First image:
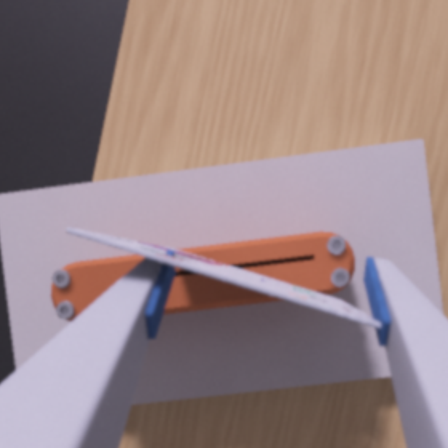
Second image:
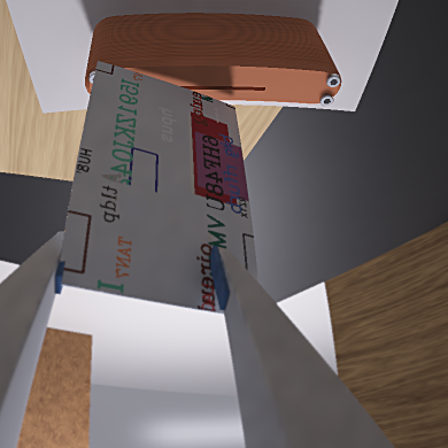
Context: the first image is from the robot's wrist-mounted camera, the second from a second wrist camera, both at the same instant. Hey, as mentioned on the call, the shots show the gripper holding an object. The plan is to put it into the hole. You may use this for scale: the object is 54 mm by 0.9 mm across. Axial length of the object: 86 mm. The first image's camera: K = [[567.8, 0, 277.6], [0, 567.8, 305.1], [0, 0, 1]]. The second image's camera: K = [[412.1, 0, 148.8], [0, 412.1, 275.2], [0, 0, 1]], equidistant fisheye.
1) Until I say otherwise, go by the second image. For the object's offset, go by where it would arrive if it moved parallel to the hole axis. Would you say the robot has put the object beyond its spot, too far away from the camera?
No

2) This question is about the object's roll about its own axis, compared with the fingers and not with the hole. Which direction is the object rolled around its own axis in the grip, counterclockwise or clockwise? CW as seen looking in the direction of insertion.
Clockwise

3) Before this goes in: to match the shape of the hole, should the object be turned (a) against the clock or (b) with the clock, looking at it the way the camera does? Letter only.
a

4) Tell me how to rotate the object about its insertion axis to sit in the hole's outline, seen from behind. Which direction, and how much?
Counterclockwise, 23.8 degrees

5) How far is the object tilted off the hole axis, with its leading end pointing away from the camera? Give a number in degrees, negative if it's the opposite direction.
+2.7

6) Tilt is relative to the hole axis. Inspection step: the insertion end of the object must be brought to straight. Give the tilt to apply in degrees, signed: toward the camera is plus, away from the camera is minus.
2.7°

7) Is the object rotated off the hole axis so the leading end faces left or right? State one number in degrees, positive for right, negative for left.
+1.5

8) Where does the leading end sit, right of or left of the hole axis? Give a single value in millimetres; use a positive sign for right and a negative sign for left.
-8

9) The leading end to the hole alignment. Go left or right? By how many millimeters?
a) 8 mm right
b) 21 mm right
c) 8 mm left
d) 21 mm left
a
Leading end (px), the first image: [256, 275]
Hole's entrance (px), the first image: [227, 267]
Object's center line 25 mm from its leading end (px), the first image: [251, 275]
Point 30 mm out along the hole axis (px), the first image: [211, 262]
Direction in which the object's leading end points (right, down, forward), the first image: [0.02, -0.06, 1.00]
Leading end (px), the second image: [169, 83]
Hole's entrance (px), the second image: [192, 87]
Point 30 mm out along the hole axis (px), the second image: [199, 145]
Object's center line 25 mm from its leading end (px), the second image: [169, 128]
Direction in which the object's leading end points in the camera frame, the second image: [0.03, -0.89, 0.46]
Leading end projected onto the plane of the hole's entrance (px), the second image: [169, 81]
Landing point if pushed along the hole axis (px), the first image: [256, 275]
